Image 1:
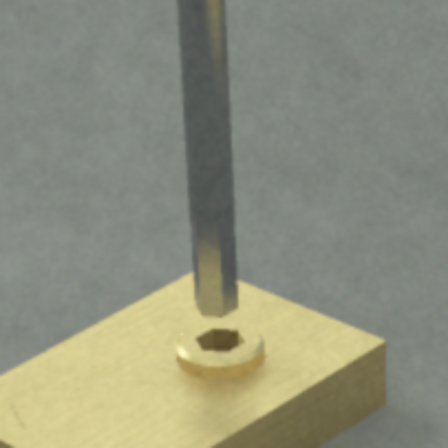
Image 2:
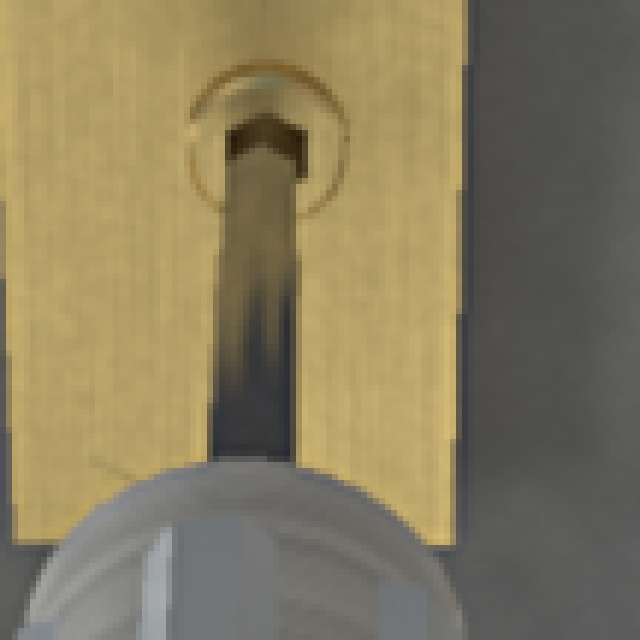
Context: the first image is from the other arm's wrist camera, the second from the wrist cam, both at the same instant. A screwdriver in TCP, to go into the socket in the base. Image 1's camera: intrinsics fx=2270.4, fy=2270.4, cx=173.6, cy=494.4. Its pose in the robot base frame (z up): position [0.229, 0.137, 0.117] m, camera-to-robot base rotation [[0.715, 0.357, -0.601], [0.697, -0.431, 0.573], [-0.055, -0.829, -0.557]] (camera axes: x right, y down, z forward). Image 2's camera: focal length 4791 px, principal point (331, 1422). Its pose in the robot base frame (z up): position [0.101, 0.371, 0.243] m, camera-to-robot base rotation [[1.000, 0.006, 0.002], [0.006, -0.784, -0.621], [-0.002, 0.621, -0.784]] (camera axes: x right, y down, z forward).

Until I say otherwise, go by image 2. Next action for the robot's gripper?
It's lined up and straight, so slide it straight in.
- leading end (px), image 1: (216, 308)
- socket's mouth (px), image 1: (220, 340)
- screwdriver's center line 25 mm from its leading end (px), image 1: (204, 58)
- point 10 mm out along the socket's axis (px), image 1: (215, 245)
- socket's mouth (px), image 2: (266, 154)
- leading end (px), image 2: (261, 181)
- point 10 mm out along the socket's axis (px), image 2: (264, 237)
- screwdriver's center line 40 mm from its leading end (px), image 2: (248, 557)
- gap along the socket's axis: 3.3 mm
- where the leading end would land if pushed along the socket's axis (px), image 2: (262, 154)
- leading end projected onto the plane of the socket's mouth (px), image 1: (218, 339)
